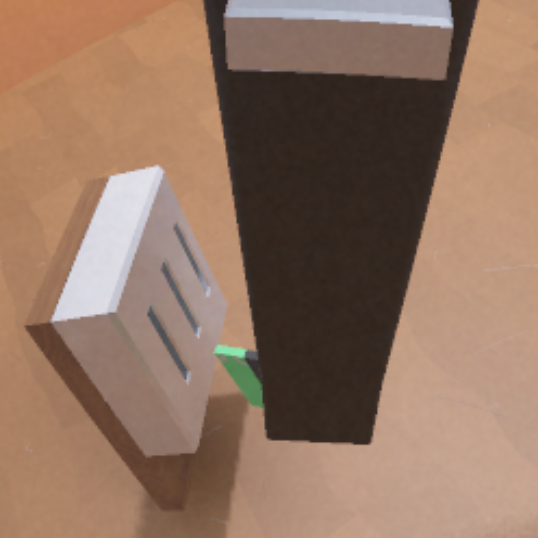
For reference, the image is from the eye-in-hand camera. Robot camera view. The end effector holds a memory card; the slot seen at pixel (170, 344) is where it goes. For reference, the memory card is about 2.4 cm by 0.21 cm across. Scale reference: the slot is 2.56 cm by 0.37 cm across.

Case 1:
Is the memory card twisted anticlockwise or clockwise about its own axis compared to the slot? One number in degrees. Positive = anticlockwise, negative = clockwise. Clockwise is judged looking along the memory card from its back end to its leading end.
+7
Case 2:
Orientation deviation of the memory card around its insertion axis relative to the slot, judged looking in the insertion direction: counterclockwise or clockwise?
counterclockwise
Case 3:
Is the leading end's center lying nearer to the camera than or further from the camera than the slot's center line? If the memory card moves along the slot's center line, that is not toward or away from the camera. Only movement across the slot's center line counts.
nearer
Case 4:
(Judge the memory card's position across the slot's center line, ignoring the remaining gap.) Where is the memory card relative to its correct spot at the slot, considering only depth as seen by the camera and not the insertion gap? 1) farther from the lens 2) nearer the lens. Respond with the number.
2
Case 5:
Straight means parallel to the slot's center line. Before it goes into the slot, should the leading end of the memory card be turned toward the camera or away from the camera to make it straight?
toward
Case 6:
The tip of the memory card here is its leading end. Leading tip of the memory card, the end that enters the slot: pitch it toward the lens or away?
Toward the lens
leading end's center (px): [234, 376]
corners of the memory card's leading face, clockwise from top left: [216, 344], [254, 398], [250, 405], [213, 352]
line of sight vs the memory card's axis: 59 degrees
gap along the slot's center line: 18 mm
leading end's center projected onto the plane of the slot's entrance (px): [166, 384]
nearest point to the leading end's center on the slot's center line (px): [237, 335]
